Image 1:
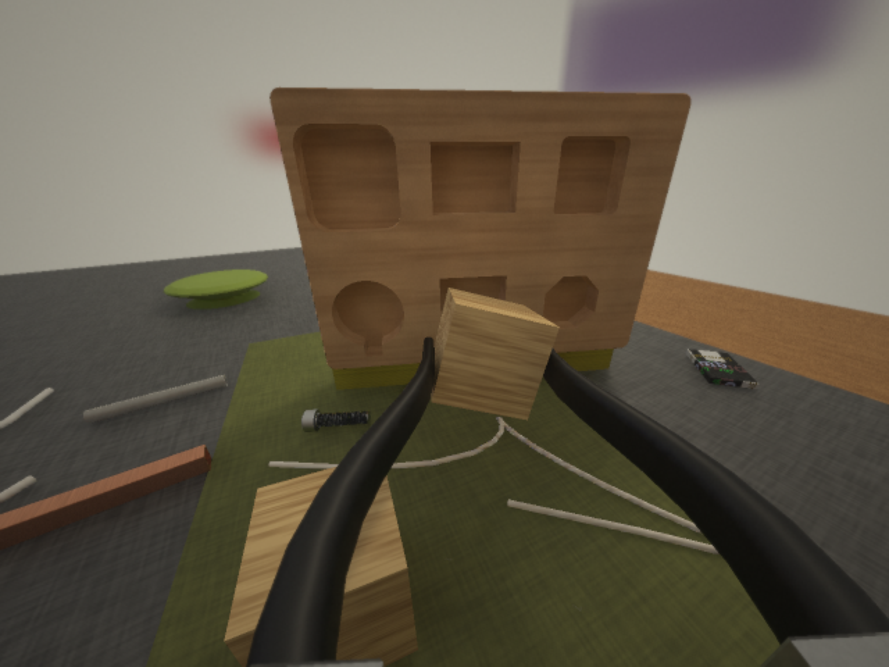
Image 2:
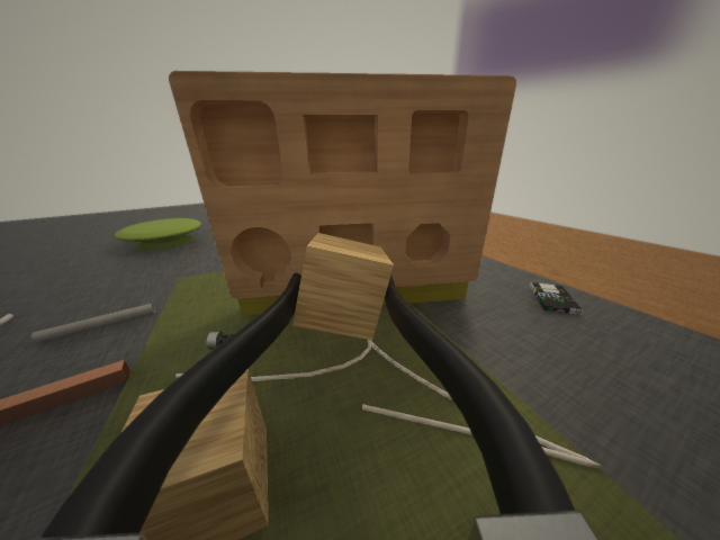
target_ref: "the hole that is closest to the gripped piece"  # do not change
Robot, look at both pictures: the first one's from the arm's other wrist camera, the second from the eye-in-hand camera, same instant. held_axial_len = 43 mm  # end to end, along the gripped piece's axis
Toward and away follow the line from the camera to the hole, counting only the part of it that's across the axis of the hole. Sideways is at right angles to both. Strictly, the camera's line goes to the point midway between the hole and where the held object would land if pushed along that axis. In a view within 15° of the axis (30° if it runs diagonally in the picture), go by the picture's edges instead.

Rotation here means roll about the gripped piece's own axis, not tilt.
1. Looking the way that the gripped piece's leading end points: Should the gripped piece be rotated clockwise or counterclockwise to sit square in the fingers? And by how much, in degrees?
15° counterclockwise
